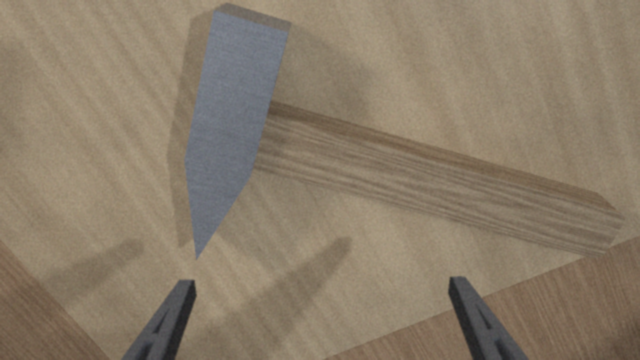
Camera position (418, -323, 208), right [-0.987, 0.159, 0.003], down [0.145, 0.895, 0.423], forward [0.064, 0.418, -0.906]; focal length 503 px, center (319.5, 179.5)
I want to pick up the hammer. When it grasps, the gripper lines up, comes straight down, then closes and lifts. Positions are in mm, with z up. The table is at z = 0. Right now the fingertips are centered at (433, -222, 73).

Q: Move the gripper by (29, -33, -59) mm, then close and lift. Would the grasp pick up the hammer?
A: No

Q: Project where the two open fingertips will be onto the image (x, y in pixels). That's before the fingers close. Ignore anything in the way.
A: (138, 143) and (340, 141)

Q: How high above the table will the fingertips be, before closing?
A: 14 mm

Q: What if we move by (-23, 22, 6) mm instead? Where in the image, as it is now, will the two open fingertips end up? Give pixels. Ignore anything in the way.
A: (276, 343) and (526, 340)

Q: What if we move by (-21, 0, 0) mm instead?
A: (258, 279) and (512, 276)
